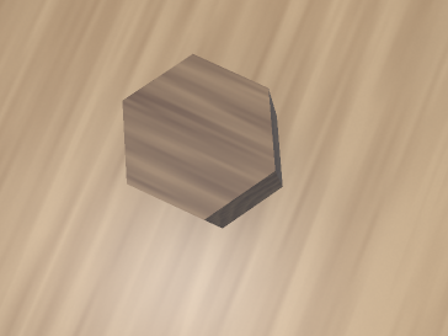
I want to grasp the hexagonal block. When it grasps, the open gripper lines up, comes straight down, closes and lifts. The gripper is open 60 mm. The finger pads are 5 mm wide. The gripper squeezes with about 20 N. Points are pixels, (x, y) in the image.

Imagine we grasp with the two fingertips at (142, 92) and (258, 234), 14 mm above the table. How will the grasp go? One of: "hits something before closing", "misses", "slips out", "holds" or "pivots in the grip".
holds
